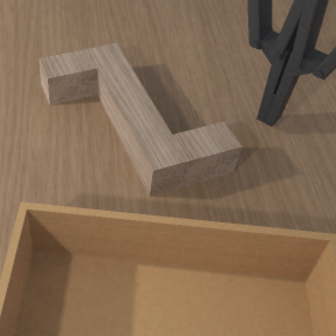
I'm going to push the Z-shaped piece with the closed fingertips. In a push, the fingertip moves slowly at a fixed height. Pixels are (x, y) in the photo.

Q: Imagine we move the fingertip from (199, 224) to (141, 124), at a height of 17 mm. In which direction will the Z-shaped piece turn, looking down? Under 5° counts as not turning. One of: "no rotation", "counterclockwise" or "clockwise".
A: no rotation
